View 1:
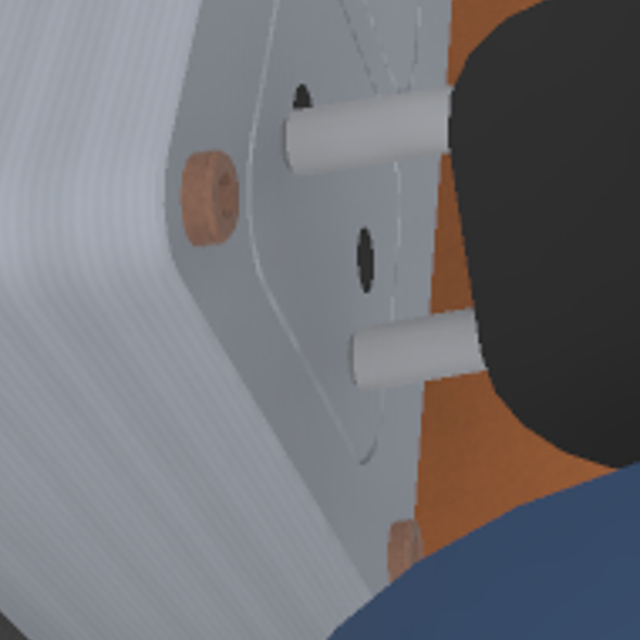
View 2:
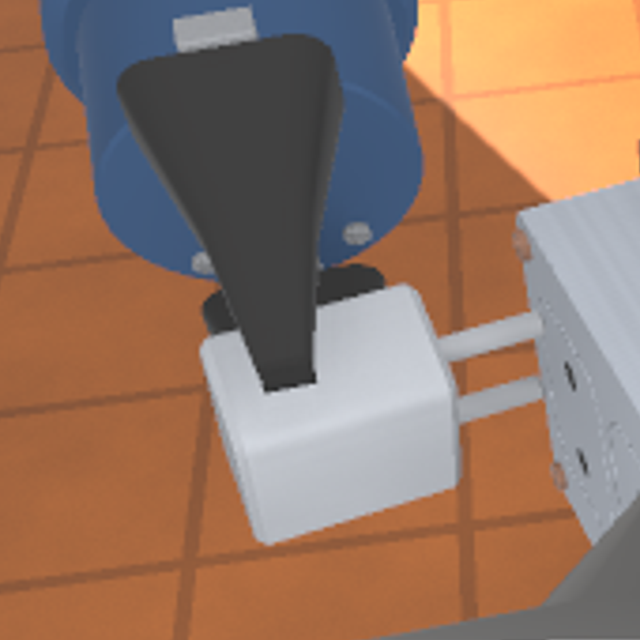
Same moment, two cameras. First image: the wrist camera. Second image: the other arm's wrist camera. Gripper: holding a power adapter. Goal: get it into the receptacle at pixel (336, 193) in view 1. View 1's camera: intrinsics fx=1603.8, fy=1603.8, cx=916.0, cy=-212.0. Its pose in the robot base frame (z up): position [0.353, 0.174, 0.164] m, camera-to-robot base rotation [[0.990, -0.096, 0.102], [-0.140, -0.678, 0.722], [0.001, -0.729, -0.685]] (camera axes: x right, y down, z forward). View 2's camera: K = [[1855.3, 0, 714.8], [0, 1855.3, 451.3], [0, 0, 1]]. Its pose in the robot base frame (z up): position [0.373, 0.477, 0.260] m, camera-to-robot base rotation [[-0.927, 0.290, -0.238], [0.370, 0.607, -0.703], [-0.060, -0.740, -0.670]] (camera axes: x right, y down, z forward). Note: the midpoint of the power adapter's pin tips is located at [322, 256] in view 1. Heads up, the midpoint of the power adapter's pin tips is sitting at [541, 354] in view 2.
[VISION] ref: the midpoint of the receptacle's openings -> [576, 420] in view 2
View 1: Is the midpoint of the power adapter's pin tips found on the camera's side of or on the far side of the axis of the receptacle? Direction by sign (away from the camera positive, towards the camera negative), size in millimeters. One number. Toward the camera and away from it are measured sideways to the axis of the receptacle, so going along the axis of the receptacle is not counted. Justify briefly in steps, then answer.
View 1: tip at [322, 256], receptacle at [336, 193]
View 2: tip at [541, 354], receptacle at [576, 420]
Let g be the gap along the axis, d the offset away from view 1's camera, and s the offset downward in view 1
s ≈ 4.2 mm
In view 1 it looks -1.1 mm out along the axis: 0.97 g + 0.25 d = -1.1
In view 2 it looks -12.2 mm across the axis (down is positive): 0.99 d - 0.13 s = -12.2
Solving: g = 1.9 mm, d = -11.8 mm
Answer: -11.8

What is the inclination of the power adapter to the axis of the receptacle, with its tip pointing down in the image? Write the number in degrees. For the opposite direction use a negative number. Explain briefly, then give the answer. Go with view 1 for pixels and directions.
Tip at [322, 256]
10 mm back along its center line: [471, 231]
If it were straight, that would be at [471, 236]
The difference has a component of 4.8 px up in the image
At about 14.93 px/mm, that's 4.8 / 14.93 = 0.3 mm
Its back end leans asin(0.3 / 10) = 2° that way, so its tip points down in the image
Answer: 2

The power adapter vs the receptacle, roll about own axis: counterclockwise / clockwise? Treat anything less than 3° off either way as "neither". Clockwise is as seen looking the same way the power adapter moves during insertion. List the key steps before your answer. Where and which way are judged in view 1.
Across its tip, its midline runs from [280, 118] to [360, 382]
Matched to the receptacle, that would run from [271, 160] to [366, 339]
So it's rolled about 18° clockwise
Answer: clockwise
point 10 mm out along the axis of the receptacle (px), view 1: [470, 176]
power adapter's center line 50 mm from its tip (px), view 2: [248, 441]
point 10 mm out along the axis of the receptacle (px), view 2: [520, 437]
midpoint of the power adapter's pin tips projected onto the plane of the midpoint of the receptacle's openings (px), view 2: [552, 351]
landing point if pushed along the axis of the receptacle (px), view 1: [293, 260]
